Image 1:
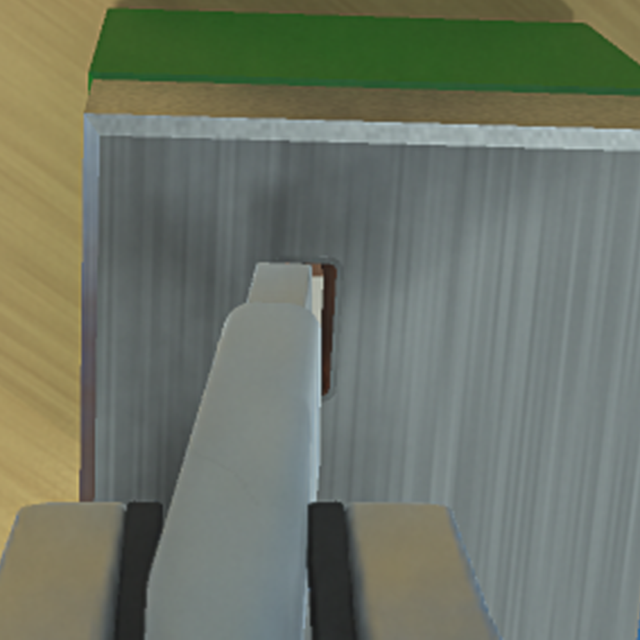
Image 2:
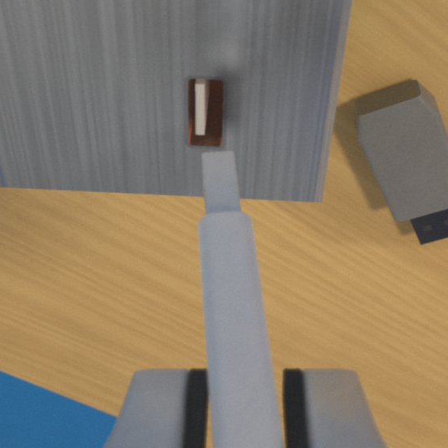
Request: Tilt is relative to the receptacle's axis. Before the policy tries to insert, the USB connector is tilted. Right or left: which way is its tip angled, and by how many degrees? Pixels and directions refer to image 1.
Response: Right, 7 degrees

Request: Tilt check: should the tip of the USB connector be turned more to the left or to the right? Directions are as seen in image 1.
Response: left

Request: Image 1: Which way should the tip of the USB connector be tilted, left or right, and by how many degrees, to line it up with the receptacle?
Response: Left, 7 degrees

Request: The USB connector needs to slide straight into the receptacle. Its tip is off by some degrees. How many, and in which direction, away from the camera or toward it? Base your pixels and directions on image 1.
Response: 4 degrees, away from the camera.

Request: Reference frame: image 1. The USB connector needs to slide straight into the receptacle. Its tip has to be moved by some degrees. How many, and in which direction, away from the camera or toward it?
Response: 4 degrees, toward the camera.

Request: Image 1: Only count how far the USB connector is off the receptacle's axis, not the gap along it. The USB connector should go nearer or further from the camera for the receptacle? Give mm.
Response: Further, 4.7 mm.

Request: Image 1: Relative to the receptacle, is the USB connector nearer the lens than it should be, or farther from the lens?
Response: Nearer

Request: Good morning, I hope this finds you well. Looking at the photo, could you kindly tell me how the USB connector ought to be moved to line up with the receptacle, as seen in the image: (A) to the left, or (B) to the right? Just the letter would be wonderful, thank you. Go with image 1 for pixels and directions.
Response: B

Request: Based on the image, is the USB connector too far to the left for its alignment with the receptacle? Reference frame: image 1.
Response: Yes

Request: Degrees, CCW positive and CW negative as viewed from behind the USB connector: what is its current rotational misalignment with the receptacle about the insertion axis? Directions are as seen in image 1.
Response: 2°
